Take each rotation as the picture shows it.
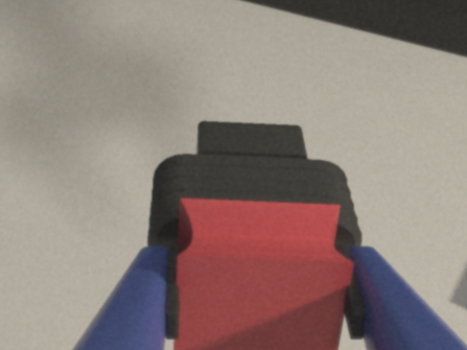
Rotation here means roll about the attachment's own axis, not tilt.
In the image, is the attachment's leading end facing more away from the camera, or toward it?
Away
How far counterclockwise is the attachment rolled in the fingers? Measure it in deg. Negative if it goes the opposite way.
-3
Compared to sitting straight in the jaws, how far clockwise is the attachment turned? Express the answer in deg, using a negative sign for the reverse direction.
3
